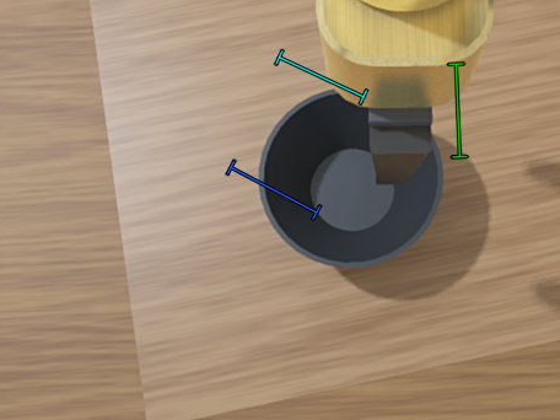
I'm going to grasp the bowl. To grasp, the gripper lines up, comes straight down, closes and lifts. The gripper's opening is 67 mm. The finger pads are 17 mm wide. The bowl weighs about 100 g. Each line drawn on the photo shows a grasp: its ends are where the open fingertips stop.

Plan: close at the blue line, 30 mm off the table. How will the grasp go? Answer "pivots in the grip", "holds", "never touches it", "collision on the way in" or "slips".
pivots in the grip
